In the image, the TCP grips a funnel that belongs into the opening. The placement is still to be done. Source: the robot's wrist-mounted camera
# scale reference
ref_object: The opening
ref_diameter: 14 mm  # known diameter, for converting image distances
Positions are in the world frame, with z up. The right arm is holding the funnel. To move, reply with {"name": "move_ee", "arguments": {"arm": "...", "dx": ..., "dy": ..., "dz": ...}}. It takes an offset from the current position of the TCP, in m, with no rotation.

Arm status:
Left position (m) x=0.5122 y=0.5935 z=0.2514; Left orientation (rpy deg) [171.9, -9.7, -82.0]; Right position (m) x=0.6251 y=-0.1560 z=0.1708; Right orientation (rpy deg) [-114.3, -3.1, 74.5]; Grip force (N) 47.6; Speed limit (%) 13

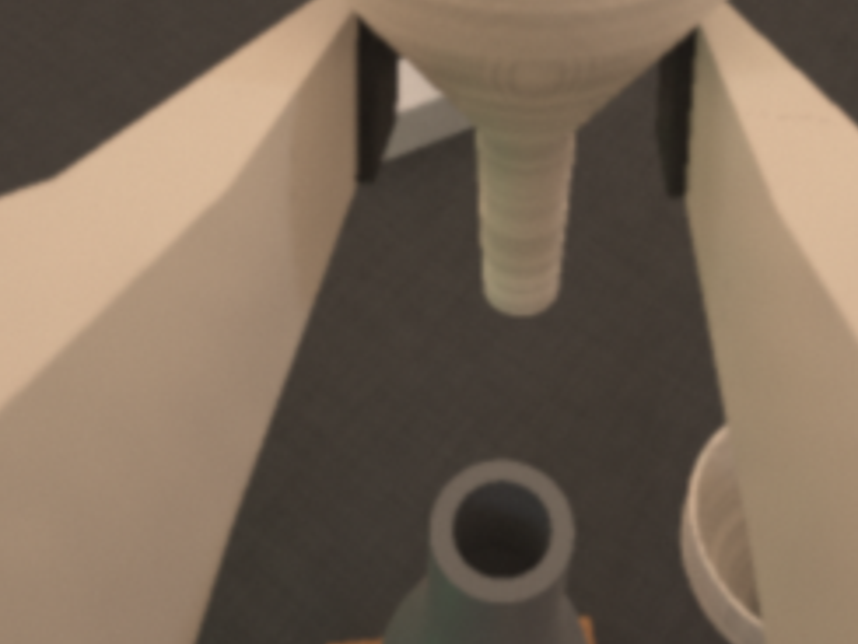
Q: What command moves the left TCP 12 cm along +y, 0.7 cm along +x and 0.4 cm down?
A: {"name": "move_ee", "arguments": {"arm": "left", "dx": 0.0070, "dy": 0.1200, "dz": -0.0040}}
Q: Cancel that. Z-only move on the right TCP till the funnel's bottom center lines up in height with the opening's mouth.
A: {"name": "move_ee", "arguments": {"arm": "right", "dx": 0.0000, "dy": 0.0000, "dz": -0.0501}}
